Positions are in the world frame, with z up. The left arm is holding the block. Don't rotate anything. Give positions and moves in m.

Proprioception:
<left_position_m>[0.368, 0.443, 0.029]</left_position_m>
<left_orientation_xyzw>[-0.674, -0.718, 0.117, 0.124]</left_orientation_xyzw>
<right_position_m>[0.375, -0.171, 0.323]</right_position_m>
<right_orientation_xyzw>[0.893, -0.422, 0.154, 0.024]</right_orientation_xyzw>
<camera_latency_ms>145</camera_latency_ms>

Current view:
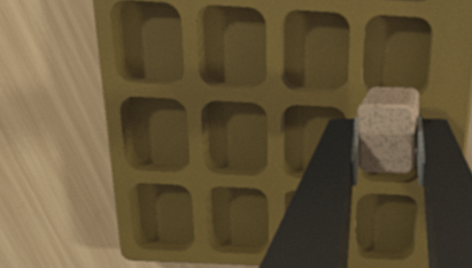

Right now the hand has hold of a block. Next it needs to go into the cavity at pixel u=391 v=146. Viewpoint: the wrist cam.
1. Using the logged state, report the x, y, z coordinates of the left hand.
[0.368, 0.443, 0.029]
